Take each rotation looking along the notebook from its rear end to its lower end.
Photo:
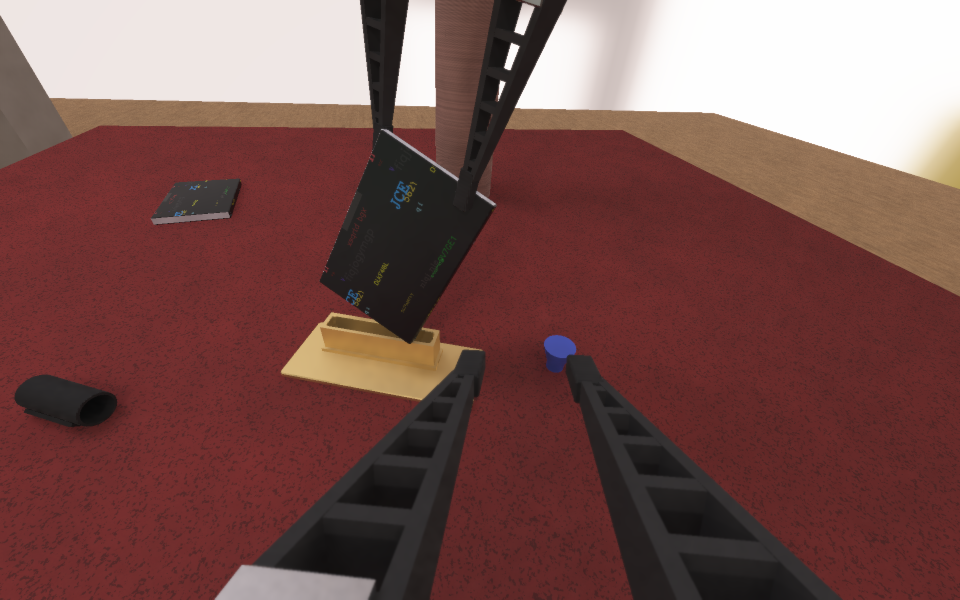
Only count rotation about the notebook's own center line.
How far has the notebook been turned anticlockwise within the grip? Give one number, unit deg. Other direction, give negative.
15

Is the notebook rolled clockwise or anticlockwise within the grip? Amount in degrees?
anticlockwise, 15 degrees
